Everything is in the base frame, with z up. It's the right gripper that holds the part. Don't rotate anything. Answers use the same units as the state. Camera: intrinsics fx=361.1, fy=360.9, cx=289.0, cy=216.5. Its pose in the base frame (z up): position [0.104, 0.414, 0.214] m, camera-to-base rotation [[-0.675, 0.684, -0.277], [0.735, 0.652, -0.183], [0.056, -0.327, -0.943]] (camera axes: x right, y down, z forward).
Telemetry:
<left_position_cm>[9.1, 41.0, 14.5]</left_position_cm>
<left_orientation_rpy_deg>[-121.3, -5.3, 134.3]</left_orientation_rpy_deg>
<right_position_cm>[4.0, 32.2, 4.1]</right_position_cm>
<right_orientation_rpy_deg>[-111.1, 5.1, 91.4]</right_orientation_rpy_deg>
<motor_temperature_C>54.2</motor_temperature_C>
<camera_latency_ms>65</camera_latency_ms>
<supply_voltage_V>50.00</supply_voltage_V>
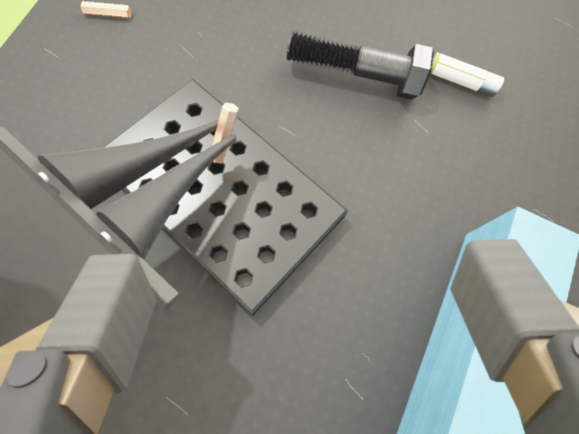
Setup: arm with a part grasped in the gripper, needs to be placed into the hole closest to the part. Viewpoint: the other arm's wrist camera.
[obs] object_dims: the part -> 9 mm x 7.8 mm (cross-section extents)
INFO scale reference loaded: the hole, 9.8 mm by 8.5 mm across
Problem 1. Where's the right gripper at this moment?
[4.0, 32.2, 4.1]

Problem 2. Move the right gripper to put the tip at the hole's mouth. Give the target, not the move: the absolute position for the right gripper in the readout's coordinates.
[4.0, 31.9, 2.7]

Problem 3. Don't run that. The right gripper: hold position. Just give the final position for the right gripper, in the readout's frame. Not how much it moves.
[4.0, 32.2, 4.1]
